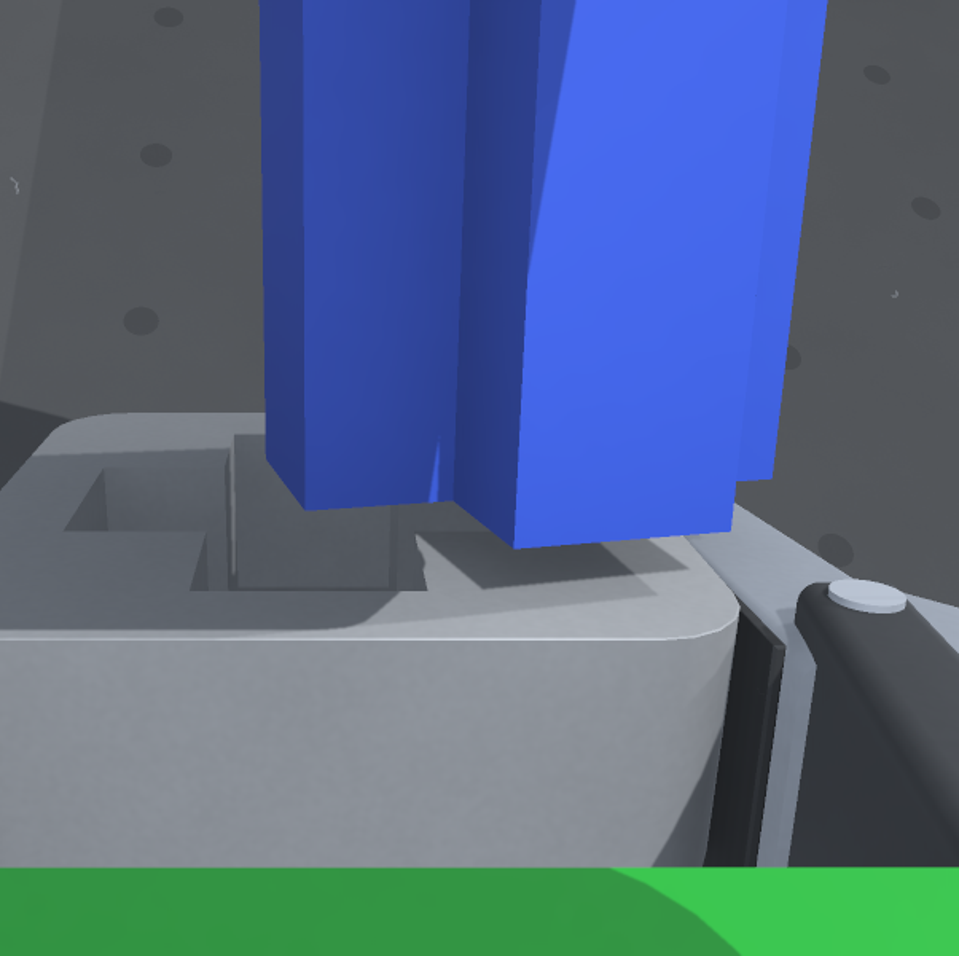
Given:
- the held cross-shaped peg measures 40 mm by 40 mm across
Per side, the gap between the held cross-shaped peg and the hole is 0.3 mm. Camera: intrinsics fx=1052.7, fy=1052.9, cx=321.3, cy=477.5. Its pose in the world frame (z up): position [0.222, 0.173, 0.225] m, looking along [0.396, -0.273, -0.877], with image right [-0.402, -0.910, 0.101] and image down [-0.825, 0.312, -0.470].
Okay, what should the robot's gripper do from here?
Tilt the held cross-shaped peg's rear end 3° closer to the camera, pivoting on its tip. Twist it 13° clockwise, as seen from its rear end. Move the held cross-shaped peg 17.4 mm left and 0.7 mm farther from the camera. Then slide it straight in.
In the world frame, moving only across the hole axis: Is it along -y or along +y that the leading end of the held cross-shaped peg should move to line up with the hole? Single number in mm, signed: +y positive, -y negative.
14.9
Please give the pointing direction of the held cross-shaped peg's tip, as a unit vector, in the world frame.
[-0.69, 0.23, -0.68]
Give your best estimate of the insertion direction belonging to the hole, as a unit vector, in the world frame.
[-0.66, 0.21, -0.72]
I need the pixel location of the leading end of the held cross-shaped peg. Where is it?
(509, 468)
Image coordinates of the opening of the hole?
(311, 496)
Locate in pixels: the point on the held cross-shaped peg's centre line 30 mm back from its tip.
(527, 102)
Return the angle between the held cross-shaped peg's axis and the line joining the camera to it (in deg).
76°
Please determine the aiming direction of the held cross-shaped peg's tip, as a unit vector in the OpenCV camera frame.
[0.00, 0.97, 0.26]
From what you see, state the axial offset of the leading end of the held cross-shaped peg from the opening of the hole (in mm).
3.4 mm
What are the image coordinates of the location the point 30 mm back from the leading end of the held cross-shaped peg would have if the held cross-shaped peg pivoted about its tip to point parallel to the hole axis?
(531, 101)
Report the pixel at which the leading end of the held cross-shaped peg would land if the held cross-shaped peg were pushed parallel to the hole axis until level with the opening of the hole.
(507, 505)
